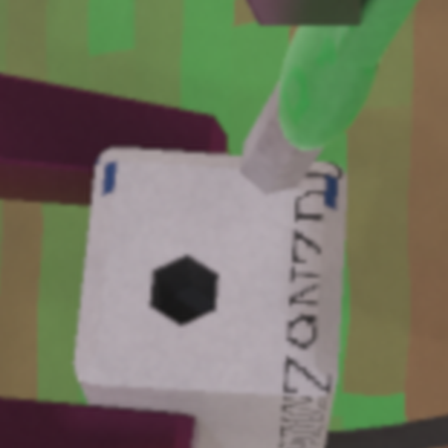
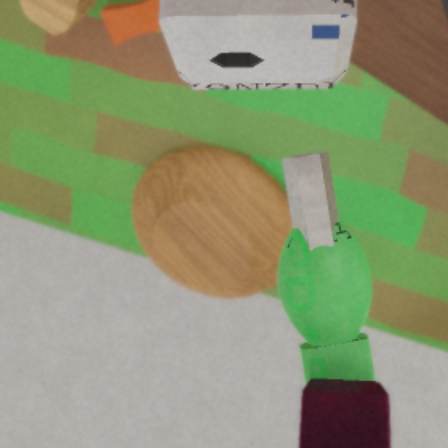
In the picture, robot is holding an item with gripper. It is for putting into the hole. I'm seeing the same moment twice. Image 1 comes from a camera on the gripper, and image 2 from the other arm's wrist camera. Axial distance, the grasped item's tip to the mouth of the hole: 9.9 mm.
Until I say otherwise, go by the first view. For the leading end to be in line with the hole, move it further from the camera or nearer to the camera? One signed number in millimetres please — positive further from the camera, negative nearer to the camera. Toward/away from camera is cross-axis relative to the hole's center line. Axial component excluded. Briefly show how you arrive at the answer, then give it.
The first view: leading end at (269, 166), hole at (184, 290)
The second view: leading end at (305, 154), hole at (236, 60)
Let g be the gap along the axis, d the offset away from the first view's camera, and s the offset to the right in the first view
s ≈ 7.6 mm
In the first view it looks 9.2 mm out along the axis: 0.31 g + 0.95 d - 0.08 s = 9.2
In the second view it looks 11.4 mm out along the axis: 0.95 g - 0.06 d + 0.32 s = 11.4
Solving: g = 9.9 mm, d = 7.1 mm
So: -7.1
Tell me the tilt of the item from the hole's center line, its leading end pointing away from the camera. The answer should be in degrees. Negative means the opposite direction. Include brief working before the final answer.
Leading end at (269, 166)
20 mm back along its center line: (348, 37)
If it were straight, that would be at (272, 61)
The difference has a component of 27.7 px further from the camera
At about 12.56 px/mm, that's 27.7 / 12.56 = 2.2 mm
Its back end leans asin(2.2 / 20) = 6° that way, so its leading end points nearer to the camera
So: -6
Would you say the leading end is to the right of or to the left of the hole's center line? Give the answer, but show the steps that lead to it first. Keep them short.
Leading end at (269, 166), hole at (184, 290)
Gap along the axis ≈ 9.9 mm
Pushed straight in, it lands at (268, 208)
Its miss has a component of 87.9 px to the right
Scale that way ≈ 11.52 px/mm
Offset = 87.9 / 11.52 = 7.6 mm
So: Right
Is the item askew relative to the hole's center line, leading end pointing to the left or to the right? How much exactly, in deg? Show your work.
Leading end at (269, 166)
20 mm back along its center line: (348, 37)
If it were straight, that would be at (272, 61)
The difference has a component of 78.2 px to the right
At about 13.9 px/mm, that's 78.2 / 13.9 = 5.6 mm
Its back end leans asin(5.6 / 20) = 16° that way, so its leading end points to the left
So: 16° left
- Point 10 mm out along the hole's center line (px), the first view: (179, 252)
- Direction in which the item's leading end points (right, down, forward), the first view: [-0.35, 0.45, 0.82]
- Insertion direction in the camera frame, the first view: [-0.09, 0.35, 0.93]
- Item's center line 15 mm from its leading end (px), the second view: (324, 277)
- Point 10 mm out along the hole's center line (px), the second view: (236, 143)
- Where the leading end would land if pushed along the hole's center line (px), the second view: (304, 77)
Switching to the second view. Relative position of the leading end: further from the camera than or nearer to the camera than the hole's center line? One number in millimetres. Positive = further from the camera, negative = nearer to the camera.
6.6
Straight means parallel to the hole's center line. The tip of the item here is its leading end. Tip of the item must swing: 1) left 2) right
2
